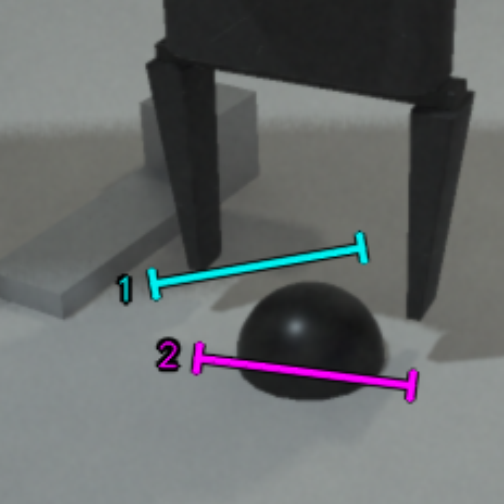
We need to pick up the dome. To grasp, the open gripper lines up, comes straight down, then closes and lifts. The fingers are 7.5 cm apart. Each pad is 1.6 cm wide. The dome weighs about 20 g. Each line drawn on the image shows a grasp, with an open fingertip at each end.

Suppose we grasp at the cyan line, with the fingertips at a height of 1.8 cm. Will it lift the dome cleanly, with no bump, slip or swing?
No
